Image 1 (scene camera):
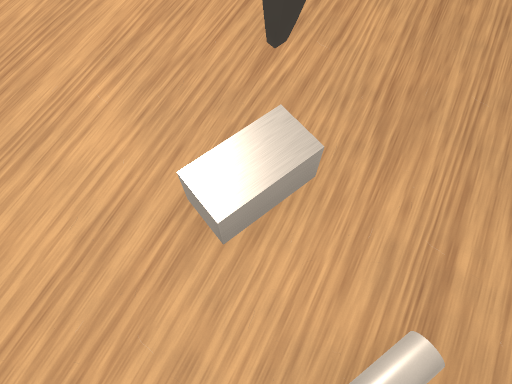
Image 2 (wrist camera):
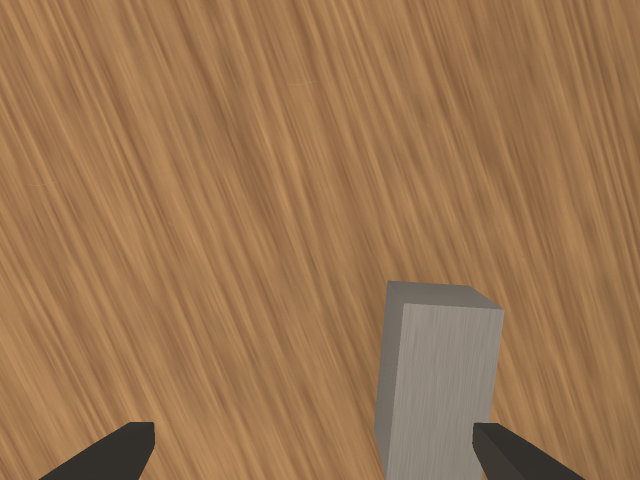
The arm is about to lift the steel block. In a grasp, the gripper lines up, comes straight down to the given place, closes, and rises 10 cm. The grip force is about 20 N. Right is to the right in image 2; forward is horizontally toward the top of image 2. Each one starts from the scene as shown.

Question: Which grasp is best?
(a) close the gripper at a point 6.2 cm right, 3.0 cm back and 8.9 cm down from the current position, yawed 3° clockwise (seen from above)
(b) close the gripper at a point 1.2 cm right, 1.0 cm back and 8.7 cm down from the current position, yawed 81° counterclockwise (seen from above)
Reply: (a)

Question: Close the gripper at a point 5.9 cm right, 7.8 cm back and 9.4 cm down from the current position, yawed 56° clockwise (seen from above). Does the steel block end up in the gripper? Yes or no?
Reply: No

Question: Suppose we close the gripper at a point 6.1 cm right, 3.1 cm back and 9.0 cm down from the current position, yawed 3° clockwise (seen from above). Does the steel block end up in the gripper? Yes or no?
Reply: Yes

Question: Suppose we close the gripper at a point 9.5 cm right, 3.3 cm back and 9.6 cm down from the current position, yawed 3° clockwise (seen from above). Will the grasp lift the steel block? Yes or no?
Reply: No

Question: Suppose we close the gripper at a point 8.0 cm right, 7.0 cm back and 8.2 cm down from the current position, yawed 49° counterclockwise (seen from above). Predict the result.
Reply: It slips out as the fingers close.

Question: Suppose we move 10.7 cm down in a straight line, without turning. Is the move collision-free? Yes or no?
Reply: No

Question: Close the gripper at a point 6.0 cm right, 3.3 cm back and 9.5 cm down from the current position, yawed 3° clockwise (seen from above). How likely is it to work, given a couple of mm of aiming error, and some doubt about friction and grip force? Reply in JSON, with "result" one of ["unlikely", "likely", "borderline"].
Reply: {"result": "likely"}

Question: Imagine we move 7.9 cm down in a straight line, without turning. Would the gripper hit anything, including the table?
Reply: Yes.
